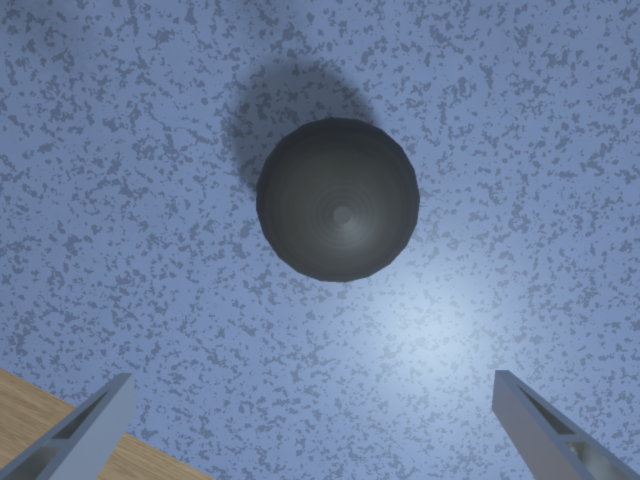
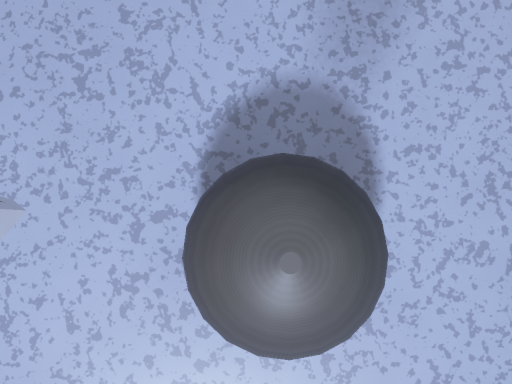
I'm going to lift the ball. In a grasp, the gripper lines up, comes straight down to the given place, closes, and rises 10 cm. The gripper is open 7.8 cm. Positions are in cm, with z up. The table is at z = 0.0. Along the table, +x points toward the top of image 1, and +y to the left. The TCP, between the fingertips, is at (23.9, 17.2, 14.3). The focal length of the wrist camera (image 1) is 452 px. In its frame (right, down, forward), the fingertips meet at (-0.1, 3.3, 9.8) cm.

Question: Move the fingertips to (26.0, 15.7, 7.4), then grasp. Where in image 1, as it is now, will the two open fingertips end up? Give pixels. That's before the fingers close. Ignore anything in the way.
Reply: (244, 231) and (464, 230)

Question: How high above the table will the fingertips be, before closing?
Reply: 7.4 cm

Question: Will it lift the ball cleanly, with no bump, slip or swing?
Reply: No

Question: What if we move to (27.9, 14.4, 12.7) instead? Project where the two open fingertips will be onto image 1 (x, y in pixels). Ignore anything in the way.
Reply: (264, 201) and (599, 200)

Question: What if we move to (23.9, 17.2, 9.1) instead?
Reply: (195, 305) and (433, 303)

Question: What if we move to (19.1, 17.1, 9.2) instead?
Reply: (206, 436) and (428, 433)

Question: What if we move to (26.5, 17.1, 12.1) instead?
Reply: (160, 251) and (471, 249)

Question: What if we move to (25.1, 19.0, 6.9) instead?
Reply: (160, 252) and (371, 251)

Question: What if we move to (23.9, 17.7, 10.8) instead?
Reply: (161, 327) and (429, 325)
